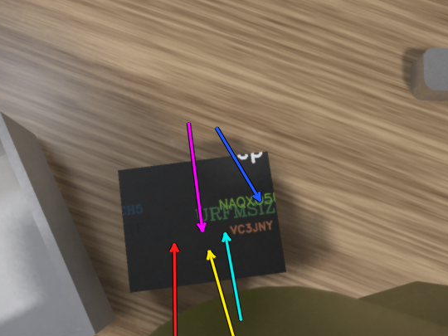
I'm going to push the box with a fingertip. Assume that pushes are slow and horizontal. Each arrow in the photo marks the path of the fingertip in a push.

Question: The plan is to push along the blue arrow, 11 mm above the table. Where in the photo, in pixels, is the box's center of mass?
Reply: [201, 222]

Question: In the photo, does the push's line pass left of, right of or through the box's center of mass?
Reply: Right of it

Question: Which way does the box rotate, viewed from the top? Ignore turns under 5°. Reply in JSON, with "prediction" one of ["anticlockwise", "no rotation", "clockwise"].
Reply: {"prediction": "clockwise"}
